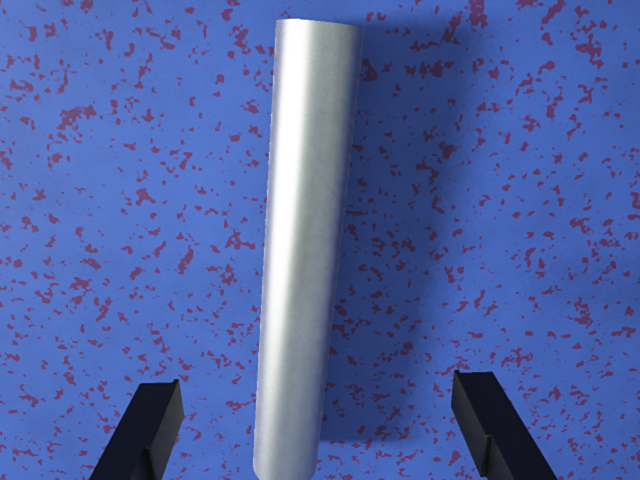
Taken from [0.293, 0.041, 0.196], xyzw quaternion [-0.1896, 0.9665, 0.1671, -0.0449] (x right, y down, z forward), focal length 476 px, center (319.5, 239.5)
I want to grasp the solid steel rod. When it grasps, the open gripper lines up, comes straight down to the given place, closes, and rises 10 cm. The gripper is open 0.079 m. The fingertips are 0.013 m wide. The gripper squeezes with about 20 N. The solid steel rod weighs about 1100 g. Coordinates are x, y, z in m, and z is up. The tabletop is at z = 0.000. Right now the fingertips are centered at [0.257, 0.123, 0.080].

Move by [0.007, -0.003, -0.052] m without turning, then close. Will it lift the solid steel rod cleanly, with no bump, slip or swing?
No.

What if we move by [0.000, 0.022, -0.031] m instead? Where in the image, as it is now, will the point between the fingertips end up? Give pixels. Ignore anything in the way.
[293, 384]

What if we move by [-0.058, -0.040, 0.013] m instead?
[584, 371]

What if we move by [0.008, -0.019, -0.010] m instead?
[317, 312]

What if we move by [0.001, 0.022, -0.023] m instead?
[290, 397]

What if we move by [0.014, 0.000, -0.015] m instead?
[276, 349]

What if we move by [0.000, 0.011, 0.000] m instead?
[304, 419]

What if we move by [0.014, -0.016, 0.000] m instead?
[292, 330]
